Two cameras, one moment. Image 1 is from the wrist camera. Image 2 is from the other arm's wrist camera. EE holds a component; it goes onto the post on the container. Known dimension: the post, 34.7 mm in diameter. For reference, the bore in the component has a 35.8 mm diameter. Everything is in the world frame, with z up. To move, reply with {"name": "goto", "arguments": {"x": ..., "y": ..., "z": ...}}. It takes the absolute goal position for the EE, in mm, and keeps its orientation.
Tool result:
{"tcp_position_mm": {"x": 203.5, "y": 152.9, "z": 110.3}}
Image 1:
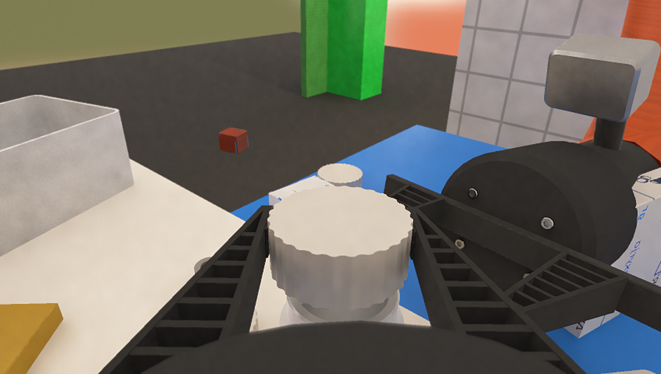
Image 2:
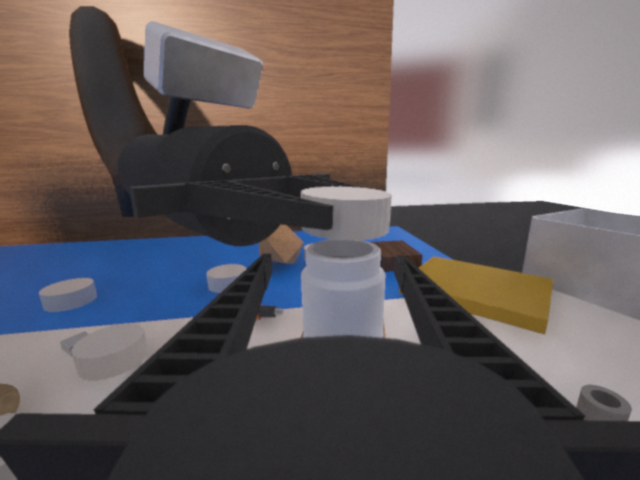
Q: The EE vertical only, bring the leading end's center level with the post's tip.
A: {"name": "goto", "arguments": {"x": 203.5, "y": 152.9, "z": 100.8}}
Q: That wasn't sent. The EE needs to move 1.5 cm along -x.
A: {"name": "goto", "arguments": {"x": 188.5, "y": 152.9, "z": 110.3}}
